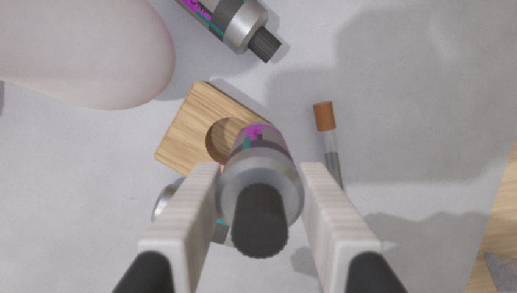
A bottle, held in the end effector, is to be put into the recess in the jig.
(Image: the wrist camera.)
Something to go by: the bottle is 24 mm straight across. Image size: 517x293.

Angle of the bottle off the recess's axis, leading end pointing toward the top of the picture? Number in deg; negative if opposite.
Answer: 3

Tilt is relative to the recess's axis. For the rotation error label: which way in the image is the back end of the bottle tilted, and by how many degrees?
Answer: Left, 3°

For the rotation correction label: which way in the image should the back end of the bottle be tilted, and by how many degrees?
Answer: Right, 3°

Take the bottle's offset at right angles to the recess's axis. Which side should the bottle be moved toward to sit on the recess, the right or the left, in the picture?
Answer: left
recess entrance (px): (230, 142)
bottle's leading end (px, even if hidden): (259, 145)
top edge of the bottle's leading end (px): (259, 125)
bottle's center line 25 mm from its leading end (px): (259, 164)
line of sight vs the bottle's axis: 17°

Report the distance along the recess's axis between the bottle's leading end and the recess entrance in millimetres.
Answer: Hard to tell from nearly end-on: roughly 0 to 9 mm. A look from the side would settle it.
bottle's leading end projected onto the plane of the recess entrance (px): (259, 142)
